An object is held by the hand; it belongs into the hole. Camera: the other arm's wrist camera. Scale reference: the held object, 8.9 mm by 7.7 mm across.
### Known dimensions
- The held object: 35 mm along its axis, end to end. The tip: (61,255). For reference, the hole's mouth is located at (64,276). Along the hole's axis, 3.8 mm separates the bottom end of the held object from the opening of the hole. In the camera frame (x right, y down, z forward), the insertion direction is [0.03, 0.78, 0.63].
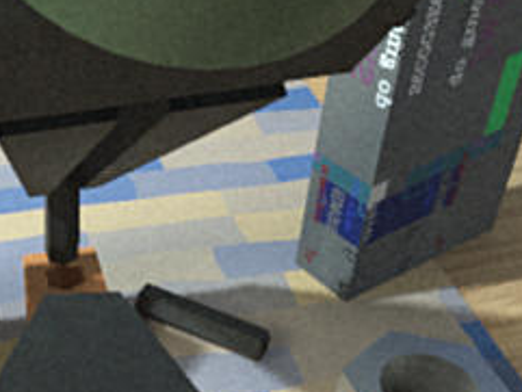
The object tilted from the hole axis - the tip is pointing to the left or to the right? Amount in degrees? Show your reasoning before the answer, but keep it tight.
Tip at (61,255)
20 mm back along its center line: (62,191)
If it were straight, that would be at (60,189)
The difference has a component of 1.8 px to the right
At about 4.3 px/mm, that's 1.8 / 4.3 = 0.4 mm
Its upper end leans asin(0.4 / 20) = 1° that way, so its tip points to the left
So: 1° left
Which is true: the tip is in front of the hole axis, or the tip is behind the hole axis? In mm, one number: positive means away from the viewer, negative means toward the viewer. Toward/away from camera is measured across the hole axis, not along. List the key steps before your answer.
Tip at (61,255), hole at (64,276)
Gap along the axis ≈ 3.8 mm
Pushed straight in, it lands at (62,267)
Its miss has a component of 8.8 px away from the viewer
Scale that way ≈ 2.62 px/mm
Offset = 8.8 / 2.62 = 3.4 mm
So: 3.4
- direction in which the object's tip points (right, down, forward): [0.01, 0.75, 0.67]
